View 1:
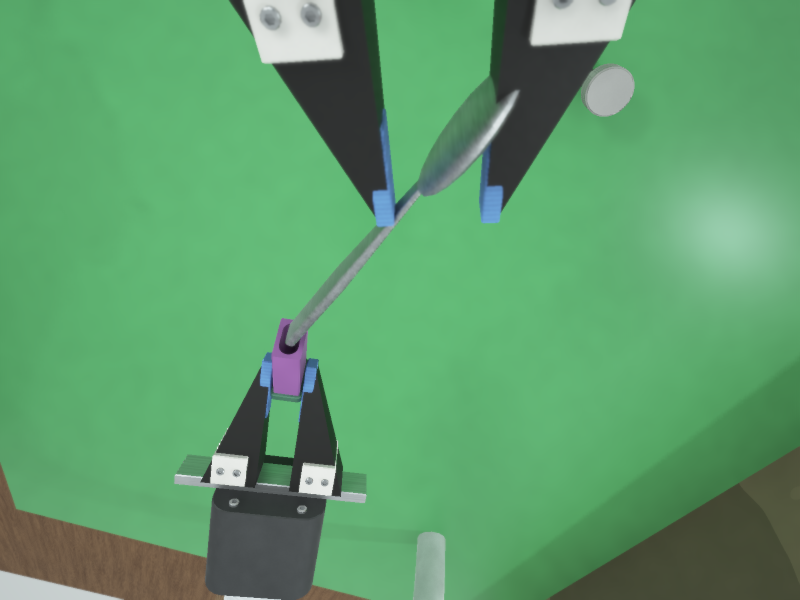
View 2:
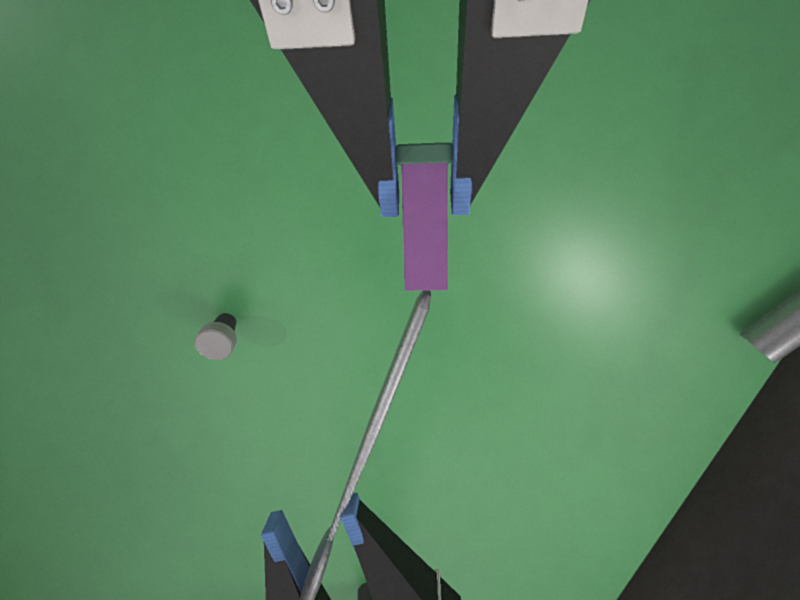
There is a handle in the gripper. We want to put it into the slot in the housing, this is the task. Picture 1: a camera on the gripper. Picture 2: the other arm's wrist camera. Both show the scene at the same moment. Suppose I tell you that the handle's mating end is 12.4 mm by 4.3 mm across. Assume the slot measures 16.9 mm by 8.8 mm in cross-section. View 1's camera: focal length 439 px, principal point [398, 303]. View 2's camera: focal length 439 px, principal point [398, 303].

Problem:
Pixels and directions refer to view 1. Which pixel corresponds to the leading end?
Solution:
[289, 338]

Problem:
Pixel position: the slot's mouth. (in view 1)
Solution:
[290, 338]

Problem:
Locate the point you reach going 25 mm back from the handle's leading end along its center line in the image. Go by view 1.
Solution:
[311, 311]

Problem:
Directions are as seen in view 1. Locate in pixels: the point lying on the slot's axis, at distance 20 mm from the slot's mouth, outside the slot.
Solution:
[290, 312]

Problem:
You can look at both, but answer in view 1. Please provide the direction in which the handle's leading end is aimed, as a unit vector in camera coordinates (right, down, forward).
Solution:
[-0.54, 0.49, 0.68]

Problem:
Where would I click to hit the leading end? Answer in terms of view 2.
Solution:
[427, 292]

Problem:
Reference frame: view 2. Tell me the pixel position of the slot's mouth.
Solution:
[426, 282]

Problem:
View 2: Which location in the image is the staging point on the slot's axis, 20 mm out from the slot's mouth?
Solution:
[426, 340]

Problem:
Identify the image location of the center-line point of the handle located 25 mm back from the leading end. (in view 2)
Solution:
[400, 360]

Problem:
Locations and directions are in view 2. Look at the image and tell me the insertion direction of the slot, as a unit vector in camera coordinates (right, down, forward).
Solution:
[-0.03, -0.96, -0.28]

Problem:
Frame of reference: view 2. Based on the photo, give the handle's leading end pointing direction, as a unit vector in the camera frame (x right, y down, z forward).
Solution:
[0.34, -0.90, -0.27]

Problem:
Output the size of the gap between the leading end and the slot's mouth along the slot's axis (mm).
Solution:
3 mm

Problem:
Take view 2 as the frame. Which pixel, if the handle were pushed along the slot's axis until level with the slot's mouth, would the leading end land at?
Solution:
[427, 283]

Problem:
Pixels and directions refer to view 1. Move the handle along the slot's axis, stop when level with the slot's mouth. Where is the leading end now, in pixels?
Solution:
[289, 341]

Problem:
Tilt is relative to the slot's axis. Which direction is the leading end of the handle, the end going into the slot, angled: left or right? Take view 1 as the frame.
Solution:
left

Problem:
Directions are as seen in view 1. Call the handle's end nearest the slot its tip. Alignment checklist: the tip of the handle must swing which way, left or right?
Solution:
right

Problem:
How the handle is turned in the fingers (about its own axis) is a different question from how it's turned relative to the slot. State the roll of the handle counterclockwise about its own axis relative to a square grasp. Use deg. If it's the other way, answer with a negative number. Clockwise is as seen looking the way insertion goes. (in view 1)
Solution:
-1

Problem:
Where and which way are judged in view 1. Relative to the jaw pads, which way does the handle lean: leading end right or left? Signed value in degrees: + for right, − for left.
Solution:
-38

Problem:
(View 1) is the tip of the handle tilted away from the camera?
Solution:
yes

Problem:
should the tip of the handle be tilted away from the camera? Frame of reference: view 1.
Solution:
no
